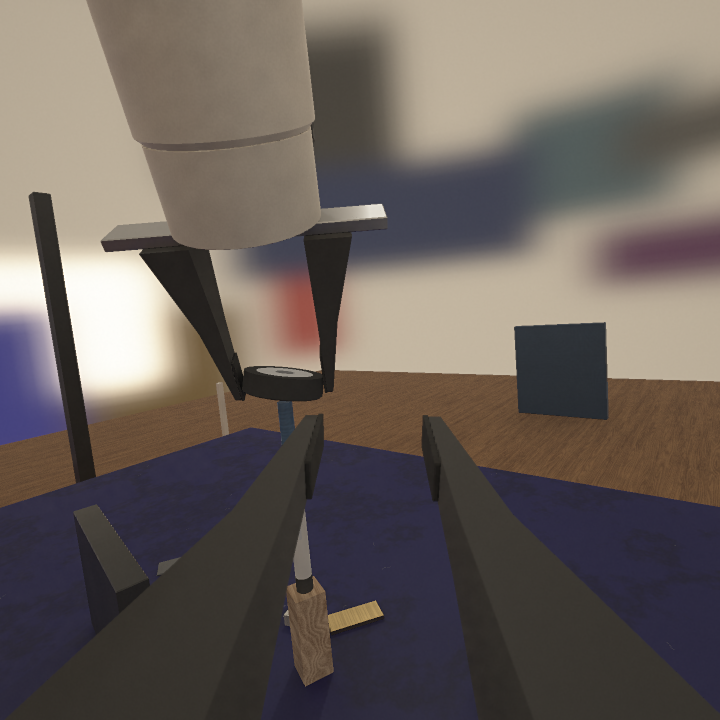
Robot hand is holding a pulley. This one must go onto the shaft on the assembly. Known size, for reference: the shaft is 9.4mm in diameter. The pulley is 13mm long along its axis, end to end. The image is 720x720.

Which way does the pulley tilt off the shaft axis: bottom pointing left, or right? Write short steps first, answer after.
Bottom at (282, 393)
10 mm back along its center line: (284, 376)
If it were straight, that would be at (281, 376)
The difference has a component of 3.4 px right
At about 1.67 px/mm, that's 3.4 / 1.67 = 2.0 mm
Its top leans asin(2.0 / 10) = 12° that way, so its bottom points left
Answer: left
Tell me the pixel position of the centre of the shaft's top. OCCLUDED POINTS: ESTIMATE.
(284, 401)
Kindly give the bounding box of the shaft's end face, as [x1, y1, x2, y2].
[277, 399, 292, 403]
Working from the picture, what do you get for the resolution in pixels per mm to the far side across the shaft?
0.3
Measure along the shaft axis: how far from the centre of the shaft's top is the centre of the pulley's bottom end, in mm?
6.7 mm
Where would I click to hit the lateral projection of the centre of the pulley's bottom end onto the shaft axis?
(283, 391)
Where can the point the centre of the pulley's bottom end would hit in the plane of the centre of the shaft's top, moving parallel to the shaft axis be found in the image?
(284, 403)
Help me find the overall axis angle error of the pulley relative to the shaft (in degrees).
12
